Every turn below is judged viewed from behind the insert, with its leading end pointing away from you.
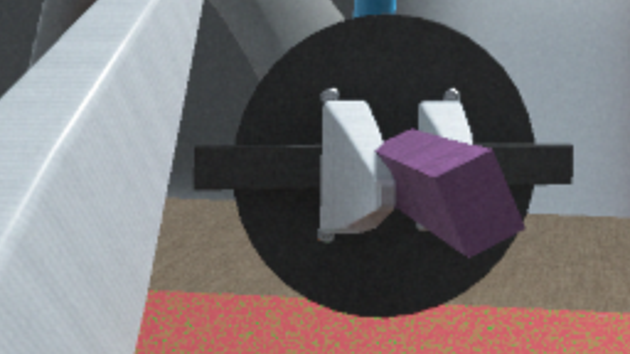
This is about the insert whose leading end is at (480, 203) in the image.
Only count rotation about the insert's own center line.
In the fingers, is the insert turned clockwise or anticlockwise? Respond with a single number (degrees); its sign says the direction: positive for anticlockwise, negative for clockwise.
-24
